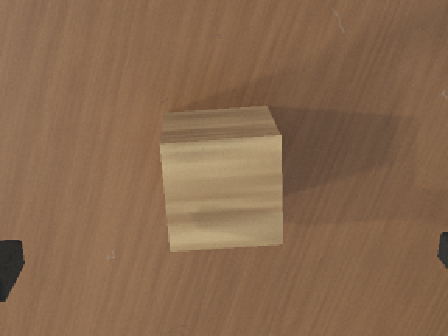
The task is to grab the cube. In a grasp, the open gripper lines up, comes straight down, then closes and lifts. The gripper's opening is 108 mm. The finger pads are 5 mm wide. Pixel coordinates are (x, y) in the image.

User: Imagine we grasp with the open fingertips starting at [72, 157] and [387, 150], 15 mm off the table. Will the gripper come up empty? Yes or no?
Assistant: No
